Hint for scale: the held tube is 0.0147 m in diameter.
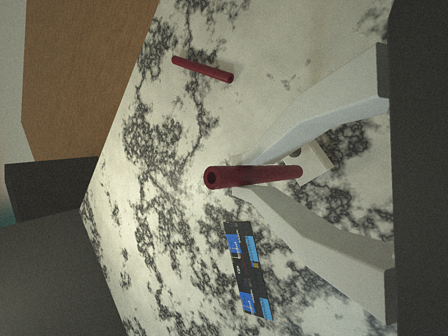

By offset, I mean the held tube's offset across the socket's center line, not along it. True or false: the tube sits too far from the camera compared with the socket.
False
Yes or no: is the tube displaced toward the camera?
Yes
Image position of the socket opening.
(293, 150)
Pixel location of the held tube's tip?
(296, 171)
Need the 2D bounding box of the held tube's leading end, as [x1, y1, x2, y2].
[289, 165, 302, 178]
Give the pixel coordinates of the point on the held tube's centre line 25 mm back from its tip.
(286, 172)
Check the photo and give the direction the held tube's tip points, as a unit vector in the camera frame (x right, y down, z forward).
[0.64, -0.01, 0.77]
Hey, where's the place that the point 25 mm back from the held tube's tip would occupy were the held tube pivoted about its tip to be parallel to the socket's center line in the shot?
(286, 175)
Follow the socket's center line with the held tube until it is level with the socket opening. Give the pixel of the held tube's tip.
(303, 169)
